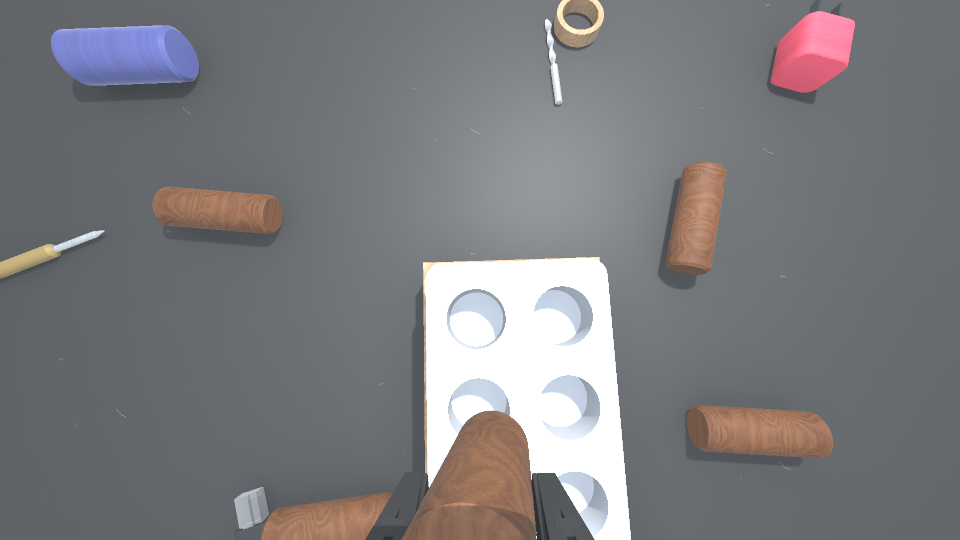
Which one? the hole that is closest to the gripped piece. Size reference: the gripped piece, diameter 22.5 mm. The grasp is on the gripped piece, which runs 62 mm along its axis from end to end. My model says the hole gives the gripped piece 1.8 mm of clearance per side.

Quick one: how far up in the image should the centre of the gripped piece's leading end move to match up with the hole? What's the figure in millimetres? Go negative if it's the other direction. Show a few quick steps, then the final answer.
Tip at [492, 446], hole at [478, 410]
Gap along the axis ≈ 37.3 mm
Pushed straight in, it lands at [489, 415]
Its miss has a component of 5.7 px down in the image
Scale that way ≈ 2.51 px/mm
Offset = 5.7 / 2.51 = 2.3 mm
So: 2.3
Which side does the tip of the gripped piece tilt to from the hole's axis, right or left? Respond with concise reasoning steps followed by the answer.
Tip at [492, 446]
30 mm back along its center line: [483, 490]
If it were straight, that would be at [497, 491]
The difference has a component of 13.5 px left
At about 4.32 px/mm, that's 13.5 / 4.32 = 3.1 mm
Its back end leans asin(3.1 / 30) = 6° that way, so its tip points right
So: right
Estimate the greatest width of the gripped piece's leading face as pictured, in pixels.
65
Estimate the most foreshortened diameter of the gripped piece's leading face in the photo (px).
60
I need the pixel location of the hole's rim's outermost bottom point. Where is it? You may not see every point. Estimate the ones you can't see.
[478, 443]
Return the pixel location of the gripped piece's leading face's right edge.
[523, 447]
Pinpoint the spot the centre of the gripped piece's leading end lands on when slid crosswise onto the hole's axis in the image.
[478, 439]
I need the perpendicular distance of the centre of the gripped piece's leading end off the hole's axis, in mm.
4.9
